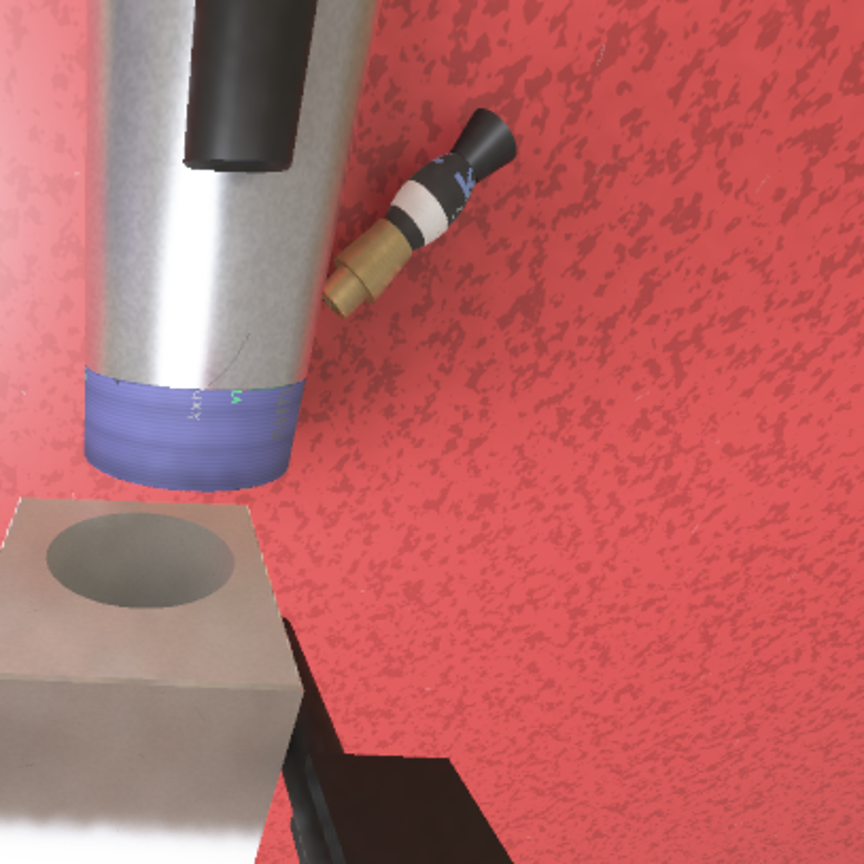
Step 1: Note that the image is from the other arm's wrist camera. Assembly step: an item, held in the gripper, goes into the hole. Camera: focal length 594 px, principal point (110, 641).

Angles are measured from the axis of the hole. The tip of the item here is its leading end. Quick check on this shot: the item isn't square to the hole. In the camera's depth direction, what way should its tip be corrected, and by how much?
Away from the camera, 4°

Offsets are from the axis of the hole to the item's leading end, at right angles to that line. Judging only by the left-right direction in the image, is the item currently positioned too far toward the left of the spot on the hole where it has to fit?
No

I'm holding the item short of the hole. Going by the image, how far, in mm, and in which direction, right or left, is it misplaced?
6.5 mm, right

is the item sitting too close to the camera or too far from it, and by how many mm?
too far from the camera, 1.7 mm
